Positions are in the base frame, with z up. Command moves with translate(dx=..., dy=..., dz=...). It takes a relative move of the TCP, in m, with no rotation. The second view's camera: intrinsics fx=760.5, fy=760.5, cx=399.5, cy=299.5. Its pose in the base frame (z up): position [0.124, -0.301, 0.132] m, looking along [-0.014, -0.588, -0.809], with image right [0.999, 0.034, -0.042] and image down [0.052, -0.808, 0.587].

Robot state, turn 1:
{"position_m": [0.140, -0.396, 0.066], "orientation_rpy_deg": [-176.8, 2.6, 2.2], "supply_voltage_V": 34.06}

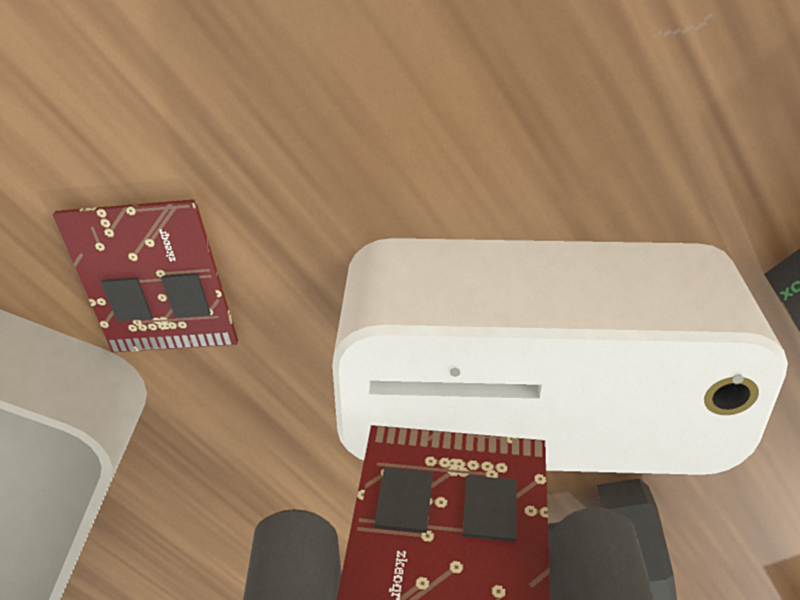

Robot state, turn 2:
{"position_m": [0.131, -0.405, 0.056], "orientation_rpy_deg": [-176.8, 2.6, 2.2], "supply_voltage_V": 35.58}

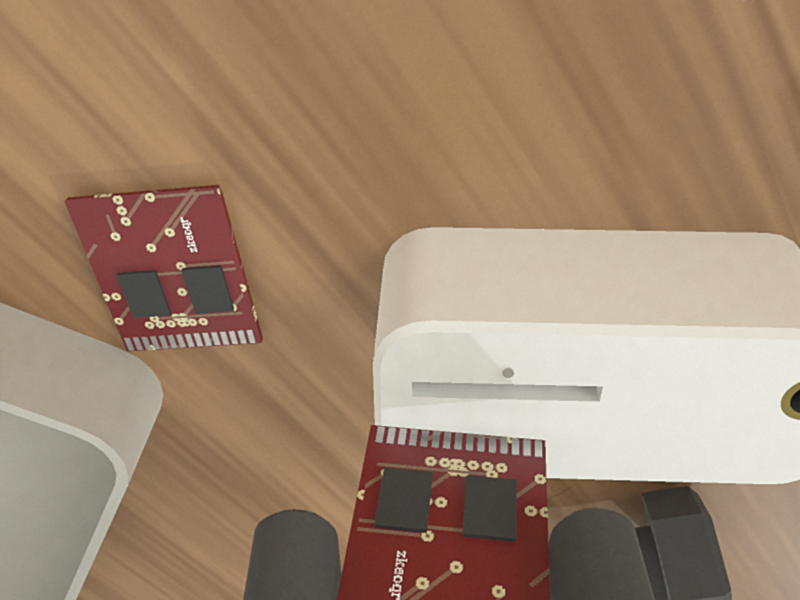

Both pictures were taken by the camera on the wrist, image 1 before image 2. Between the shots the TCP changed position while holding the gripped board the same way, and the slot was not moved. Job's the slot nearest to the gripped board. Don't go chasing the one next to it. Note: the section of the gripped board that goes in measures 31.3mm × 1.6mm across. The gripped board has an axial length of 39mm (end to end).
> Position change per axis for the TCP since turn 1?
[-0.009, -0.009, -0.010]
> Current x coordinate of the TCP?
0.131
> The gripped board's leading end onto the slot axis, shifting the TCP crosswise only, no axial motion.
translate(dx=0.008, dy=0.008, dz=0.000)
